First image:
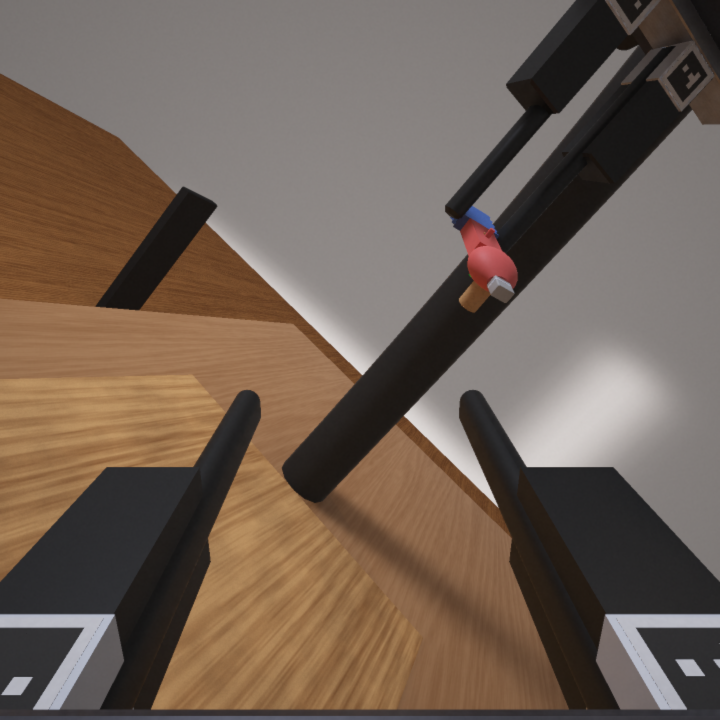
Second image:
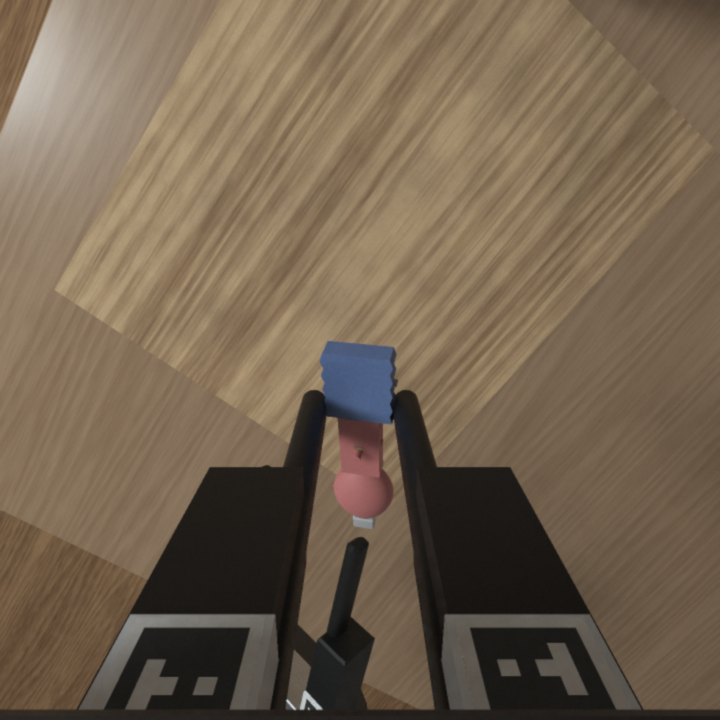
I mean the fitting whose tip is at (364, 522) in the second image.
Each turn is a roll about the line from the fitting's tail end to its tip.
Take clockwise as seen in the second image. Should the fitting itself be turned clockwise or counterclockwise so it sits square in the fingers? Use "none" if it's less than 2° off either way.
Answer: counterclockwise

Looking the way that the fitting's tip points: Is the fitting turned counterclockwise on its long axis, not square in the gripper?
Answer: no

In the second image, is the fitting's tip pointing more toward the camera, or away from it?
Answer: away

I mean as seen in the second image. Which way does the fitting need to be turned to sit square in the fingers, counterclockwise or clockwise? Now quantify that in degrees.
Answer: 12° counterclockwise

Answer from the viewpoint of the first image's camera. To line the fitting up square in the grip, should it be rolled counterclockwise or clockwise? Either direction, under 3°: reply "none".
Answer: clockwise
